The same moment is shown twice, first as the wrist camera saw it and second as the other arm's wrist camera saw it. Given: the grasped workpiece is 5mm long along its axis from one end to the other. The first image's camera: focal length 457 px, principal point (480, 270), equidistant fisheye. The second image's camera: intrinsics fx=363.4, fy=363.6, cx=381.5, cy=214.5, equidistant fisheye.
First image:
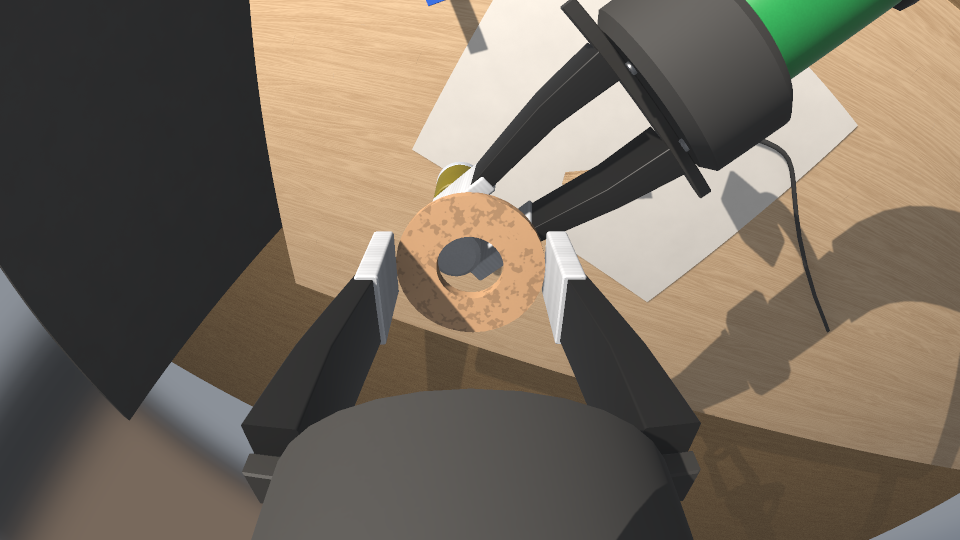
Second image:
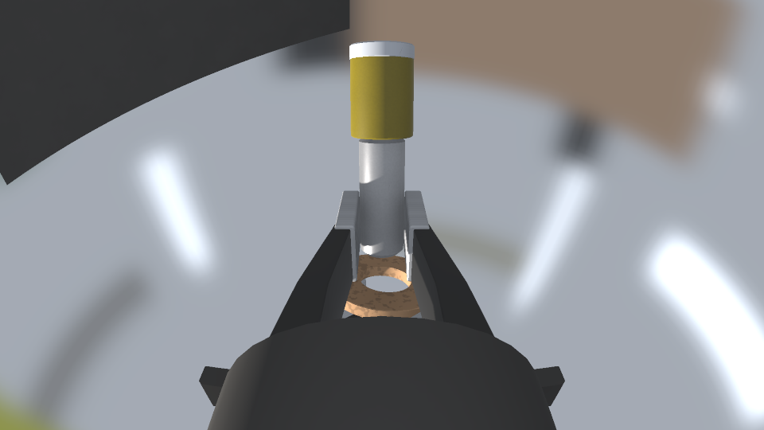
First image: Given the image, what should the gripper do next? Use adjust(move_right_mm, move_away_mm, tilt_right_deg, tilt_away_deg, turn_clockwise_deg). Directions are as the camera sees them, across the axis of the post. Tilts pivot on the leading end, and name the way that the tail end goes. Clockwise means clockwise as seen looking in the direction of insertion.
adjust(-5.9, 3.6, 4, 4, 0)
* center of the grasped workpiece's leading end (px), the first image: (470, 262)
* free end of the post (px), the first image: (455, 256)
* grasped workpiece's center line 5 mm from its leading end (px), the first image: (469, 268)
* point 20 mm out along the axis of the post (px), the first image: (454, 282)
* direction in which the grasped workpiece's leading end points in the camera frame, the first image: [0.04, -0.42, 0.91]
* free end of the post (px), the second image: (381, 250)
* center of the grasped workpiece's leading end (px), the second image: (385, 278)
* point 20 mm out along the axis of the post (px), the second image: (381, 286)
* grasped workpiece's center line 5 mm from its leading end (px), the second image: (384, 287)
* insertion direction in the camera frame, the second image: [0.00, -0.95, -0.33]
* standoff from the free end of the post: 12 mm
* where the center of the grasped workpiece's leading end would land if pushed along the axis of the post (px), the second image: (385, 256)
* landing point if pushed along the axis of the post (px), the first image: (470, 249)
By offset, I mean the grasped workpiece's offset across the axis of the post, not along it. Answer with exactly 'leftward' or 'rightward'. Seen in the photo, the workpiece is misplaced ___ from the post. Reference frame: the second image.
rightward
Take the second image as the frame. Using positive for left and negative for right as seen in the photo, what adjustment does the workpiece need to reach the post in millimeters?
+2 mm
